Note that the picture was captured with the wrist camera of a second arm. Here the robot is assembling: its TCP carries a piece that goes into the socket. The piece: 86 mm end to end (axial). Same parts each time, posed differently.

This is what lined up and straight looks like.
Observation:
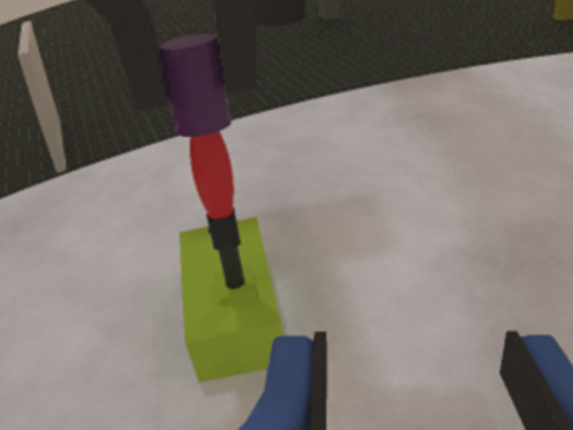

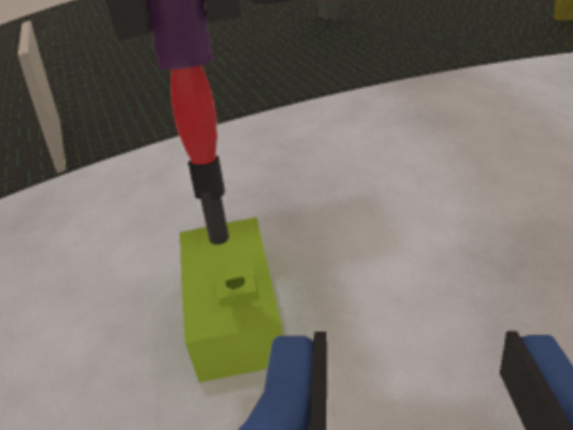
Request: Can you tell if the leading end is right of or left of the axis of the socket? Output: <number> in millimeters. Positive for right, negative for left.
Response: -2.1
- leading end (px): (219, 239)
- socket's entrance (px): (235, 281)
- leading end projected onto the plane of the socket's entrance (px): (229, 284)

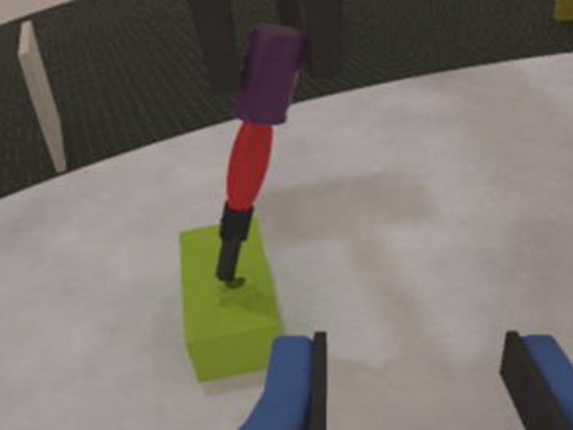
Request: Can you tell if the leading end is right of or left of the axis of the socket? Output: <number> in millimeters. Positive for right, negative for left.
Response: -3.0
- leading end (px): (224, 276)
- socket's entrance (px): (235, 281)
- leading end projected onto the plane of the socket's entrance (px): (226, 284)

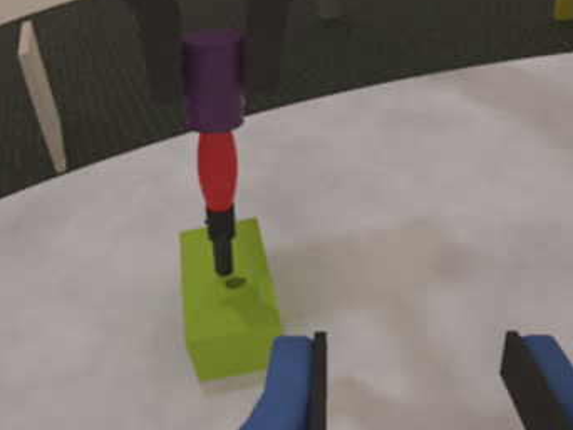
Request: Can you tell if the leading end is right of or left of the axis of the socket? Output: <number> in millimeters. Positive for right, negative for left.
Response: -2.8
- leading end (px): (224, 269)
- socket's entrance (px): (235, 281)
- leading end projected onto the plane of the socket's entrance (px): (225, 275)

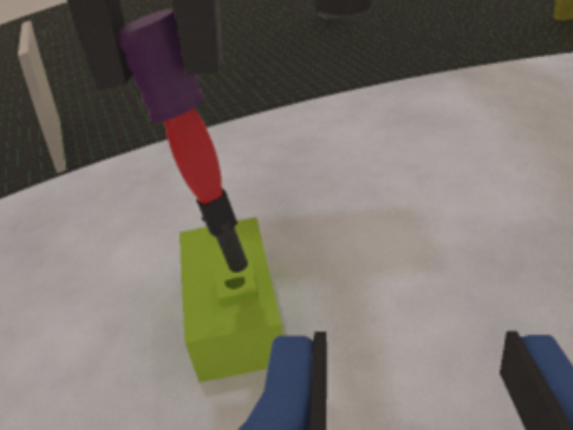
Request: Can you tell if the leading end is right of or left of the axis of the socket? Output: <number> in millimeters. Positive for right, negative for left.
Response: 2.3
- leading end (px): (238, 266)
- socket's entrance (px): (235, 281)
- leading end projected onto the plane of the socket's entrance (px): (243, 288)

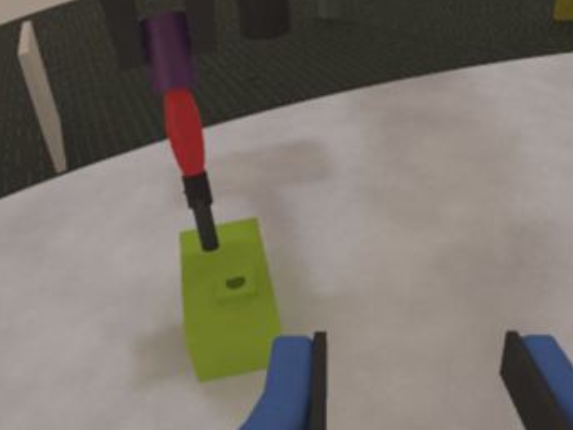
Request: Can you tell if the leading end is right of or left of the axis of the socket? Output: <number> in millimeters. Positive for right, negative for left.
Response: -5.8
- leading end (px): (211, 248)
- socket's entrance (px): (235, 281)
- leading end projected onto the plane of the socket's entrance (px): (212, 252)

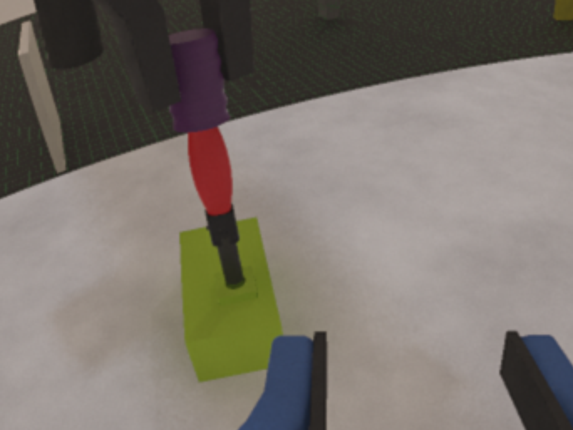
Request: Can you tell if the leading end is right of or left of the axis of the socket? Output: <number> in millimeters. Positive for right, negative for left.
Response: -0.1
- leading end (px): (234, 278)
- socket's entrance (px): (235, 281)
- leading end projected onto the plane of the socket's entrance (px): (234, 281)

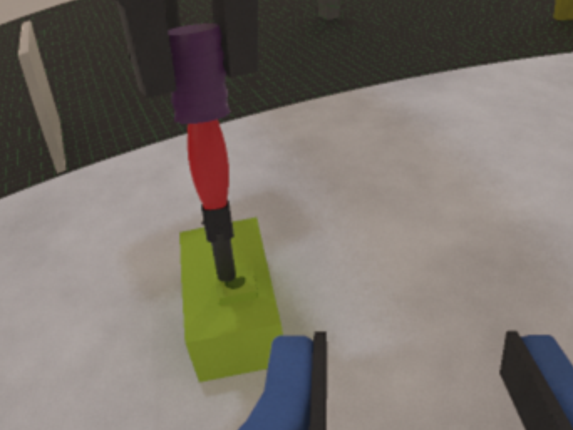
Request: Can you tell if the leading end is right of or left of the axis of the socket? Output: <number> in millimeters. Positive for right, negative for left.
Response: -2.4
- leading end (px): (226, 276)
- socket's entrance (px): (235, 281)
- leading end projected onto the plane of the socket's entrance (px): (227, 280)
